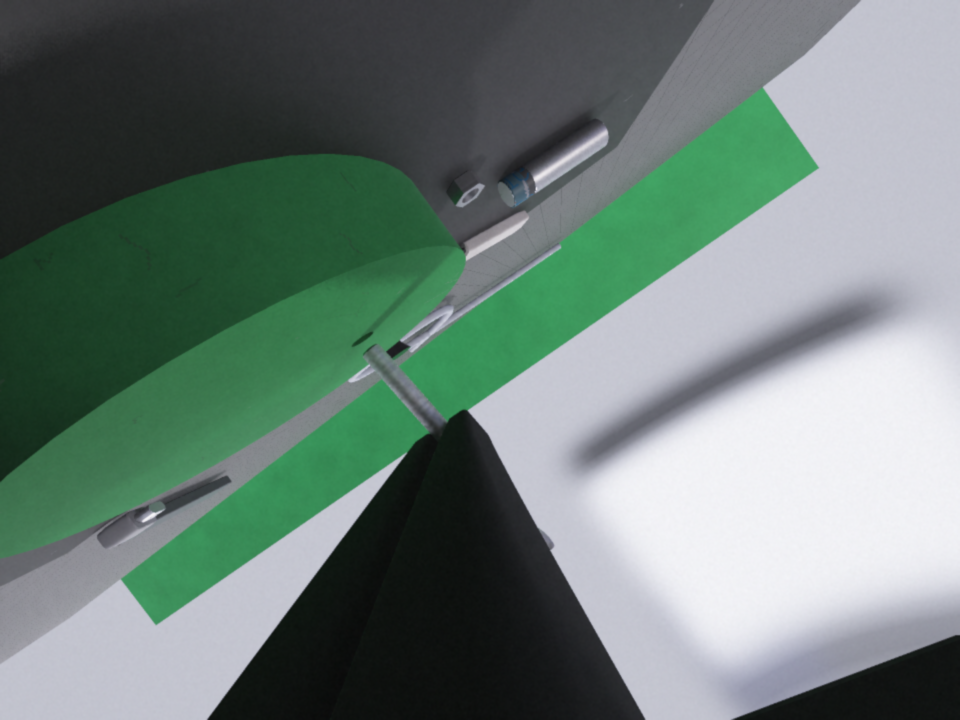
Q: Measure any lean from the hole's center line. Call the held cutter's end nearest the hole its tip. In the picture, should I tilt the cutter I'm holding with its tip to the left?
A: No
